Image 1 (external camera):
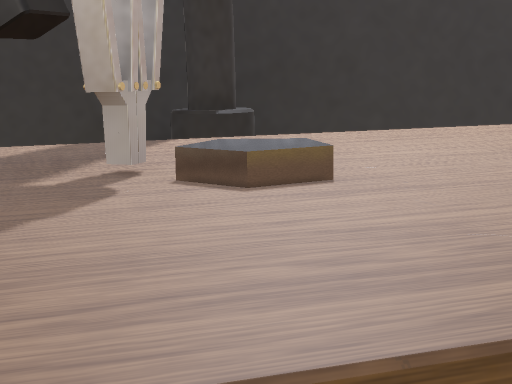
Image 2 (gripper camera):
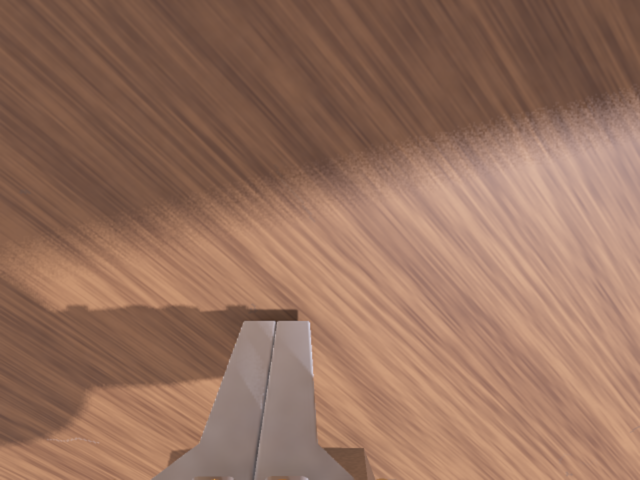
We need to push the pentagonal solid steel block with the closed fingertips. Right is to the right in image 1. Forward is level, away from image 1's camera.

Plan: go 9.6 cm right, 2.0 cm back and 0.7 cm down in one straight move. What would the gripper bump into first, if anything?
The pentagonal solid steel block
